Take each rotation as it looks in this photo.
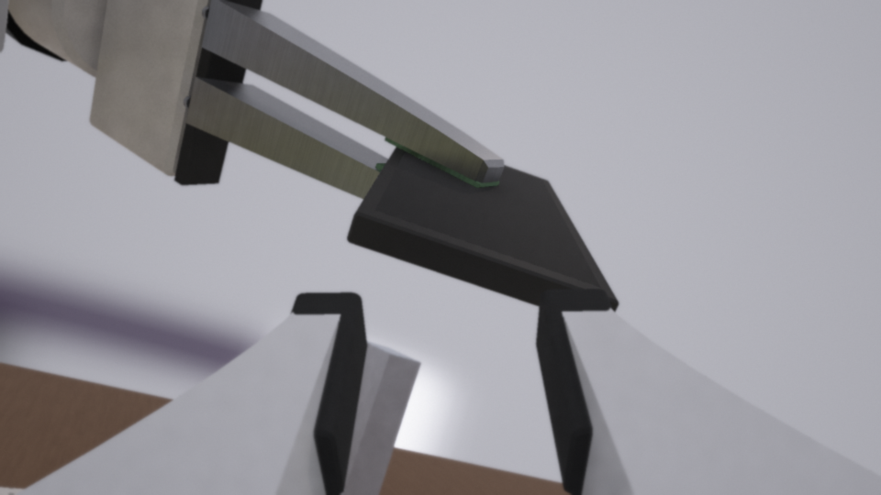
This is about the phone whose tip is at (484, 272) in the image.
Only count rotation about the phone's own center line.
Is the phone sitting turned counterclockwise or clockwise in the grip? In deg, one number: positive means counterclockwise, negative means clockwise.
+1.1
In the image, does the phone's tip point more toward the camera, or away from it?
toward
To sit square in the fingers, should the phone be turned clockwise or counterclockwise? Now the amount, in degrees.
1.1° clockwise
